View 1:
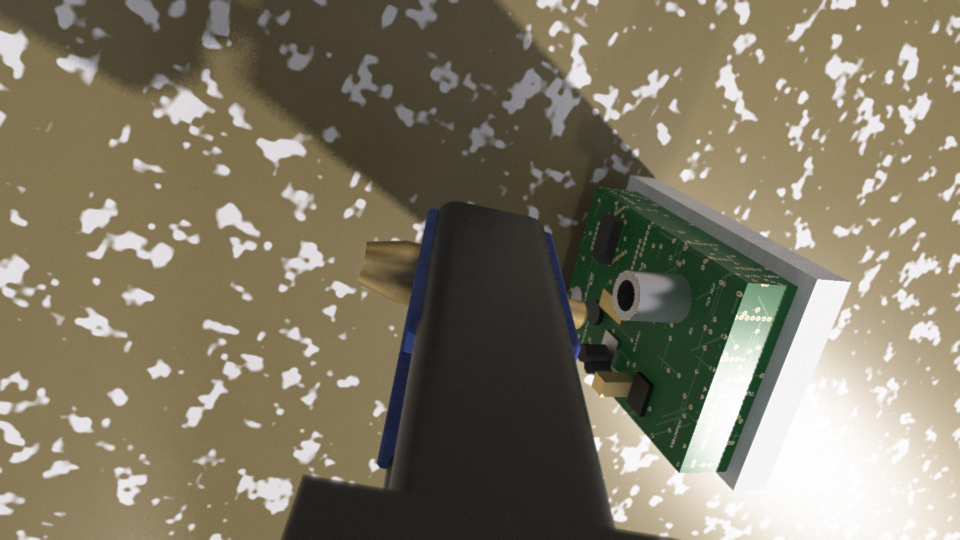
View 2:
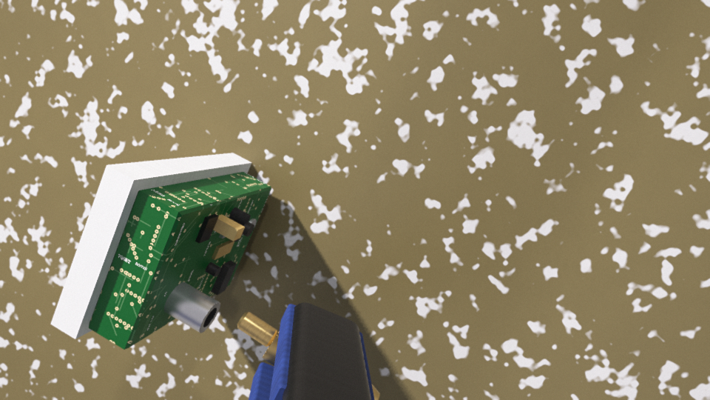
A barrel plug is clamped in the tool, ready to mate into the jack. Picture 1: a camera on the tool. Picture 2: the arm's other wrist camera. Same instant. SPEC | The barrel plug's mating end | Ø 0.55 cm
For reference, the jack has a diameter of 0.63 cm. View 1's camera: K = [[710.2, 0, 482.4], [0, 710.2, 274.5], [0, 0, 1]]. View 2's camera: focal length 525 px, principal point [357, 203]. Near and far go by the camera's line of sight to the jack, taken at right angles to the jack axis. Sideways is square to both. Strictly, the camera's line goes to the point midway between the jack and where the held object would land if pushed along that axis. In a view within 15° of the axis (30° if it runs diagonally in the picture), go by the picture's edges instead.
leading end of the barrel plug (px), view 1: [582, 316]
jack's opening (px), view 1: [626, 295]
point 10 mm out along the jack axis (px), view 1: [581, 292]
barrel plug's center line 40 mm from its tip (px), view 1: [384, 267]
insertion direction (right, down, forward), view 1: [0.93, 0.07, 0.36]
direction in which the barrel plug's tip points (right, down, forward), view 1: [0.92, 0.23, 0.30]
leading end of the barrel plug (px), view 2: [241, 318]
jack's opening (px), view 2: [210, 317]
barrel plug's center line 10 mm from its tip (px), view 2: [270, 337]
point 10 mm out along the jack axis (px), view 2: [239, 334]
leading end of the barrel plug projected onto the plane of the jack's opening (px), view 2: [215, 303]
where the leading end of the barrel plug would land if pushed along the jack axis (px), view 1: [620, 318]
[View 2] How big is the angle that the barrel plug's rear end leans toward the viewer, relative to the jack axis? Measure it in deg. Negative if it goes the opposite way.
-9.8
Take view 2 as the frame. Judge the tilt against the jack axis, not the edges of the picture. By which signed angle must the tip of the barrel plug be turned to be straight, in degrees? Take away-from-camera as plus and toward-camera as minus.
+9.8°
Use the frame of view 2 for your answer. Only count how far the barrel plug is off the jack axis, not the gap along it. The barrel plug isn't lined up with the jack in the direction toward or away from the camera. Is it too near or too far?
Too near
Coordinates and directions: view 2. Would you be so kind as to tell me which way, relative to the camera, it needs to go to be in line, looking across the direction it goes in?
Away from the camera
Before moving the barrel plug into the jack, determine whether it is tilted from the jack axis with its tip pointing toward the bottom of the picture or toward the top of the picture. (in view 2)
up
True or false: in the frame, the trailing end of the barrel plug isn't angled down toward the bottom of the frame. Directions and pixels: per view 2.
False
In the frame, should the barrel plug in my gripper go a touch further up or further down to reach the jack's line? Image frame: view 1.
up
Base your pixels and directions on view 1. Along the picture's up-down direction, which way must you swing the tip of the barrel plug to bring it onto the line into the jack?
Upward
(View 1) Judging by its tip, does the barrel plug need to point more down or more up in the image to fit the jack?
up
